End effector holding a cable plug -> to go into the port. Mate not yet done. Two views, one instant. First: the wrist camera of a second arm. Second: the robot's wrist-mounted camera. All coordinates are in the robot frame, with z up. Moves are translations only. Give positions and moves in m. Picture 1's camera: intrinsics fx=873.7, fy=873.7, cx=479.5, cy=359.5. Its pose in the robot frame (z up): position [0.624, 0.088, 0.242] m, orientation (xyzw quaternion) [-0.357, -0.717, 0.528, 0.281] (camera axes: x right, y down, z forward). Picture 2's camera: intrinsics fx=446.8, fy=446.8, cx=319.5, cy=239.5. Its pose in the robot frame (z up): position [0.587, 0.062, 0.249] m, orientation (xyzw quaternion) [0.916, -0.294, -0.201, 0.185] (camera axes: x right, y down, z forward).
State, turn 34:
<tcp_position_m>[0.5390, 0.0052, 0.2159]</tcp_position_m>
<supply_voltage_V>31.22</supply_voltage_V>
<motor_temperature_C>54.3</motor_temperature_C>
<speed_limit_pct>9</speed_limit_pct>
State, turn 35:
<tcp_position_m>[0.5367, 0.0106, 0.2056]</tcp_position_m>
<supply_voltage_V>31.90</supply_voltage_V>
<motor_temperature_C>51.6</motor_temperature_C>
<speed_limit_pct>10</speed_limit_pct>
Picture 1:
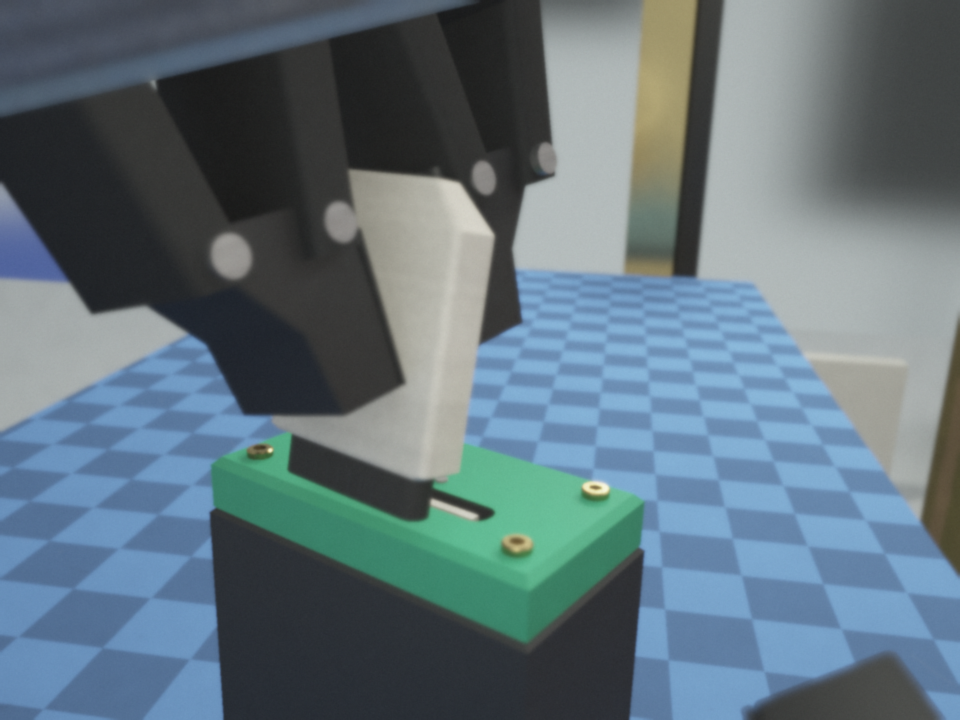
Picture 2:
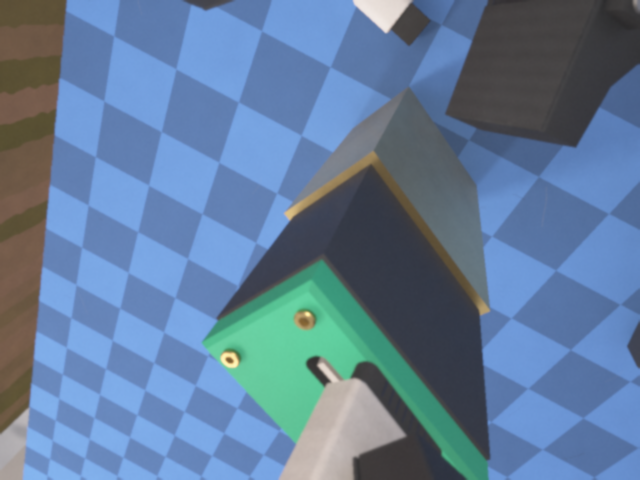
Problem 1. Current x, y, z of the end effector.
[0.5367, 0.0106, 0.2056]
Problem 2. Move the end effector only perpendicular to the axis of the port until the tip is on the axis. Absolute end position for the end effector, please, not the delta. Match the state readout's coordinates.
[0.5268, 0.0141, 0.2056]
